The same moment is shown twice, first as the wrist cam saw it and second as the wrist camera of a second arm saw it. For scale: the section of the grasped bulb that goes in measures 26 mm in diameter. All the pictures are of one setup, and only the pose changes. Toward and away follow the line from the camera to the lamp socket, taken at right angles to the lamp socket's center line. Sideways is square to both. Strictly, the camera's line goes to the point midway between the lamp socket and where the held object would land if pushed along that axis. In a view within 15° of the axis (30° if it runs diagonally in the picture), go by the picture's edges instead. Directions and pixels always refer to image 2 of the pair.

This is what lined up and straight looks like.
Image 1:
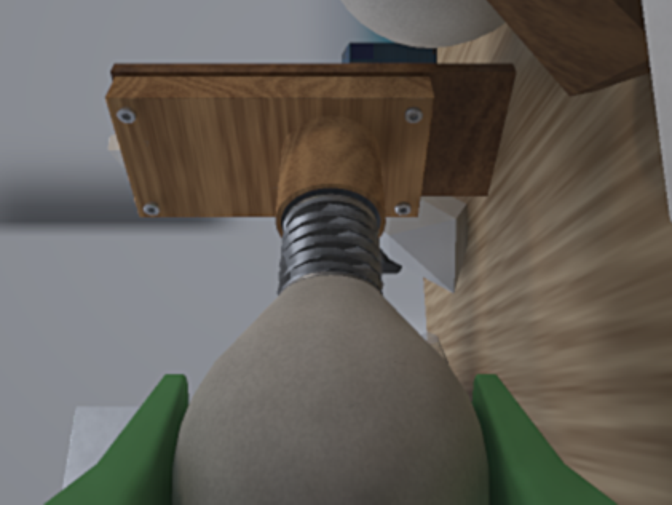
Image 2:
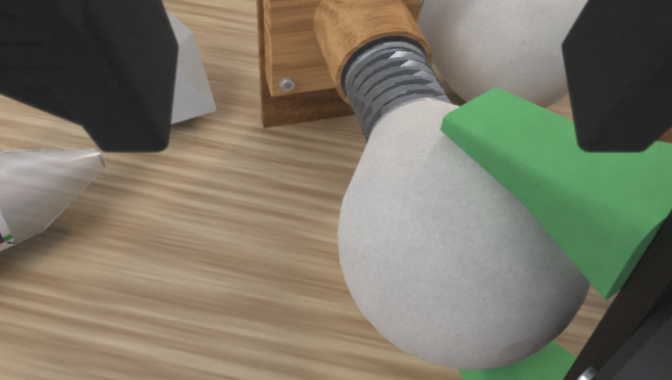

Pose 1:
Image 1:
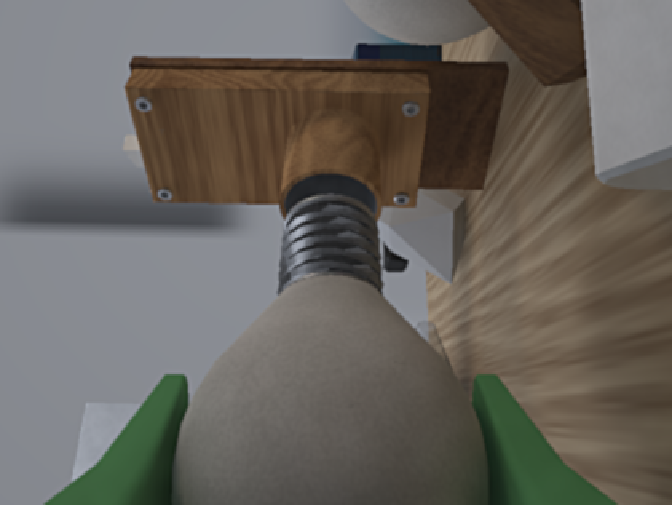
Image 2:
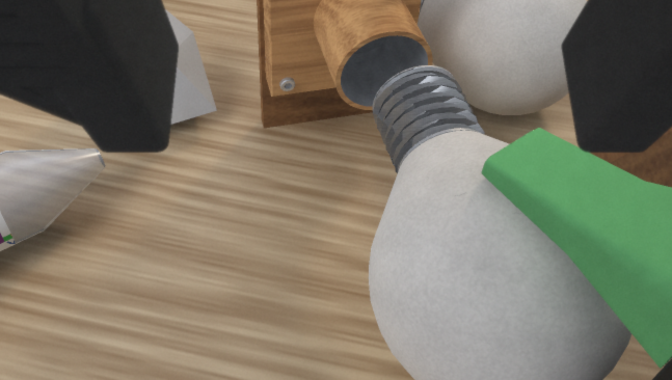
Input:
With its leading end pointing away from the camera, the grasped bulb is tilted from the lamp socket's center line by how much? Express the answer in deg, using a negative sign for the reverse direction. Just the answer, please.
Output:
-1

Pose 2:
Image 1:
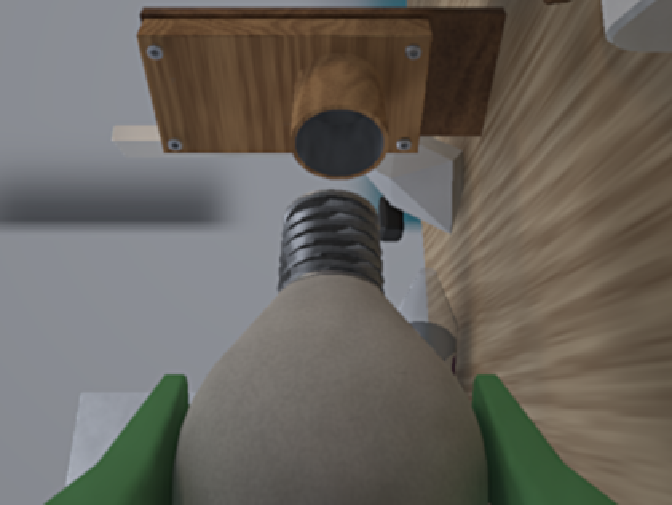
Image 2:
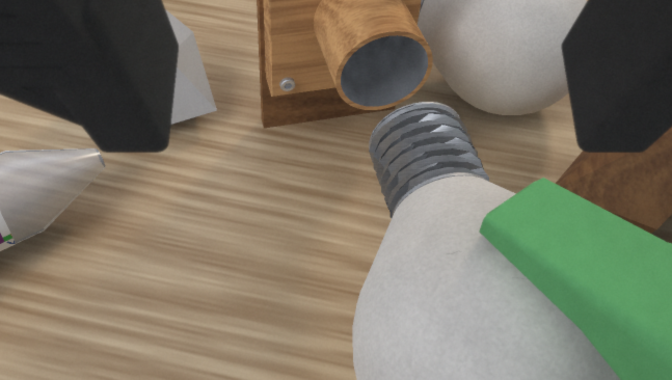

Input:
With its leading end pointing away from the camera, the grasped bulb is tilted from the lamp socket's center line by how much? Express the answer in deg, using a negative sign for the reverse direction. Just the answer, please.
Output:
+1
